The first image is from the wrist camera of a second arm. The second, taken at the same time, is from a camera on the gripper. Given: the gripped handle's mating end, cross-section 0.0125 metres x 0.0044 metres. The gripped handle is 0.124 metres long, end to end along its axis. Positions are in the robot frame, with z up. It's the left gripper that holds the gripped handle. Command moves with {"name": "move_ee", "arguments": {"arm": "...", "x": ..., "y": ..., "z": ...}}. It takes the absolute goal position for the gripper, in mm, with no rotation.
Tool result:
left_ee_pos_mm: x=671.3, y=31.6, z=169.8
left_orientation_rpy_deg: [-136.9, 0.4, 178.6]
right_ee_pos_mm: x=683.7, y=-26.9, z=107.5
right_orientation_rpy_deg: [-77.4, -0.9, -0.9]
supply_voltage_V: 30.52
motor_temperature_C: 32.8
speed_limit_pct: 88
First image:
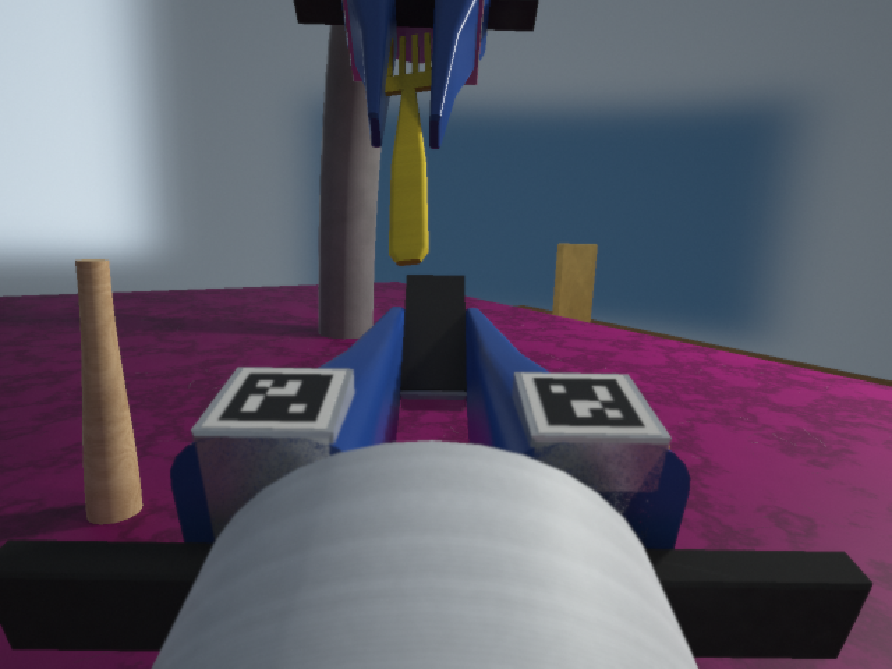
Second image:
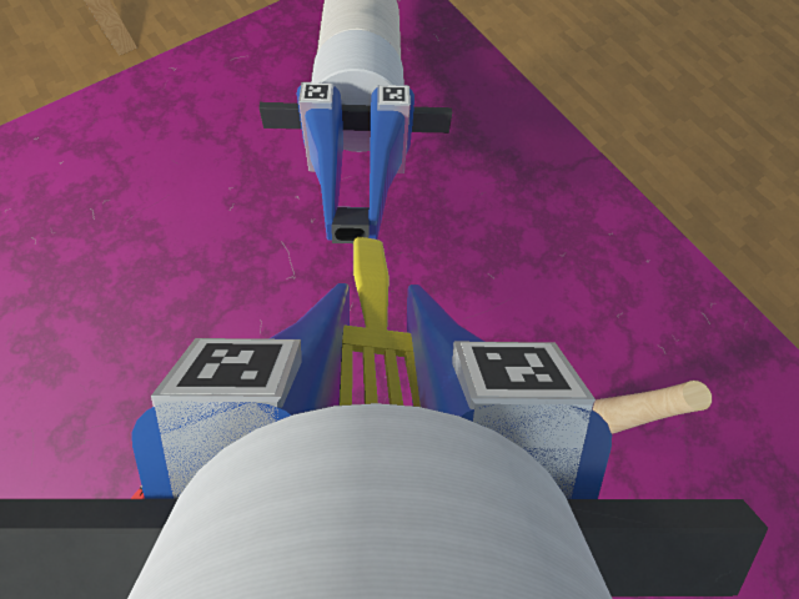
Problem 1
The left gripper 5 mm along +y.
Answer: {"name": "move_ee", "arguments": {"arm": "left", "x": 671.3, "y": 36.6, "z": 169.8}}
